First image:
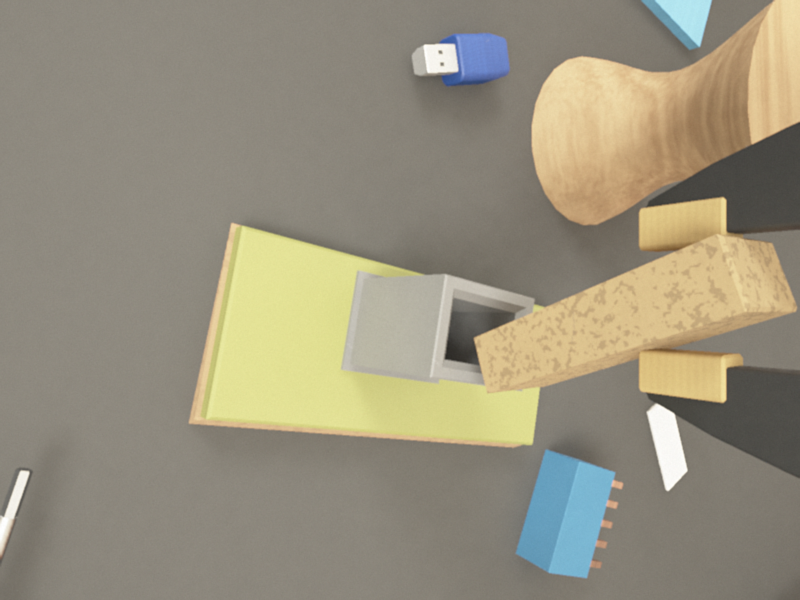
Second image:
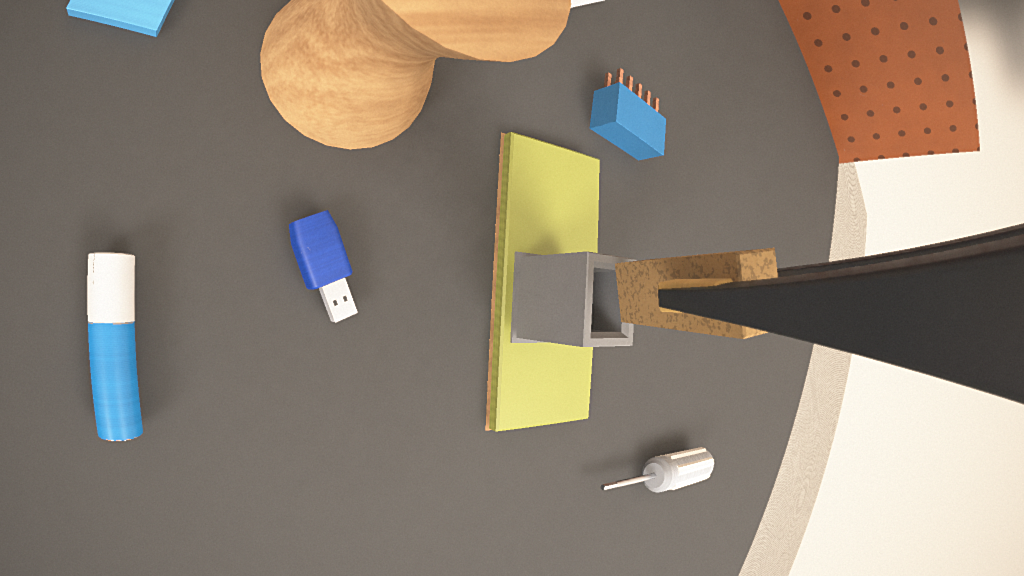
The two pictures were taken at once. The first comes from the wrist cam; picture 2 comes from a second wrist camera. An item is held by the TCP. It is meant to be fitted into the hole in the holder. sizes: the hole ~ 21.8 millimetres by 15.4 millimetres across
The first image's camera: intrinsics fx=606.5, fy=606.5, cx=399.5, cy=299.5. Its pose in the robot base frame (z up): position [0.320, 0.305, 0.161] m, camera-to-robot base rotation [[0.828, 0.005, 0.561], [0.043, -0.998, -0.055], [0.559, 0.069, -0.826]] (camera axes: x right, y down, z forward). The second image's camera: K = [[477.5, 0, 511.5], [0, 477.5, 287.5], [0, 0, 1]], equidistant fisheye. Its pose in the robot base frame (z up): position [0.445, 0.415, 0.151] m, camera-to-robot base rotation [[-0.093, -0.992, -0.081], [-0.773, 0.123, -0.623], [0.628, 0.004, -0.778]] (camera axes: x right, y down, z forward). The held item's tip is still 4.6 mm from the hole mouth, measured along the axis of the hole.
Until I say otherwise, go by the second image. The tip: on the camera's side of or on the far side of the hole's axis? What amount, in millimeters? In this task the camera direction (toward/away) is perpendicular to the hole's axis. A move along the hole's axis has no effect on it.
Far side, 6 mm
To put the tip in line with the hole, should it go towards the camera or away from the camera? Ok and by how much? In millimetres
Towards, 6 mm
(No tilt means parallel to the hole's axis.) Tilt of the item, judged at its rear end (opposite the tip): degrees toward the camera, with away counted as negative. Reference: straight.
19.4°
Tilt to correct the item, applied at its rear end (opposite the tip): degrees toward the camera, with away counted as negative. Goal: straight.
-19.4°
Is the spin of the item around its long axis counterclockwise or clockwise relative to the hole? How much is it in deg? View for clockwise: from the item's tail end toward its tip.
Counterclockwise, 10.8°
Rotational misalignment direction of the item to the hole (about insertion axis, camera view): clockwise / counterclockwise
counterclockwise
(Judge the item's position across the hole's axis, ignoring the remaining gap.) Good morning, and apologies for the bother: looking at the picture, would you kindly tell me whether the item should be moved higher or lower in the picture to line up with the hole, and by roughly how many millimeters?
Lower, by 4 mm
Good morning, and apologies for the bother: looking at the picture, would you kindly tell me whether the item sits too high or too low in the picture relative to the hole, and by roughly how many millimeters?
Too high, by 4 mm
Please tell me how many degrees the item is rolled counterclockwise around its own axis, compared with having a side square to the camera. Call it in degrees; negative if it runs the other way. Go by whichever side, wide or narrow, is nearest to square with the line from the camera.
8.1
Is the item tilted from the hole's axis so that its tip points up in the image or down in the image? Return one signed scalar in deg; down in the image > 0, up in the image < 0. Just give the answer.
-0.6
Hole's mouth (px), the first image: [486, 335]
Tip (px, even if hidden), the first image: [507, 363]
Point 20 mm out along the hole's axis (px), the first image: [548, 340]
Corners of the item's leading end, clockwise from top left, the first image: [474, 341], [526, 338], [538, 385], [486, 391]
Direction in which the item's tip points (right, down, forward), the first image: [-0.57, 0.33, 0.75]
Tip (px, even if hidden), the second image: [634, 290]
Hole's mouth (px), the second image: [612, 300]
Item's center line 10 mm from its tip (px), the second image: [649, 290]
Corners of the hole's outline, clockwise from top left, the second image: [597, 267], [628, 271], [625, 332], [594, 332]
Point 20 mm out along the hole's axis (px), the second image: [657, 302]
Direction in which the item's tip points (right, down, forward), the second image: [-0.27, 0.00, 0.96]
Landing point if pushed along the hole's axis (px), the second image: [624, 290]
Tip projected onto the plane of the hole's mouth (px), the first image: [494, 362]
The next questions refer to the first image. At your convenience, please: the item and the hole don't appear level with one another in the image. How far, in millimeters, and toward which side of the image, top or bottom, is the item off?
Toward the bottom, 6 mm
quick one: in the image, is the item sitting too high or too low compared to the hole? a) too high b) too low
b
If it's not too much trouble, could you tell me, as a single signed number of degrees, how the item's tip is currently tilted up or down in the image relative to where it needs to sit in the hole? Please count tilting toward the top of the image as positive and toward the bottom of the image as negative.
-19.5°
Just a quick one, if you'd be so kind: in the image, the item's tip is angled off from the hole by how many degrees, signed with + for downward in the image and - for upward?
+19.5°
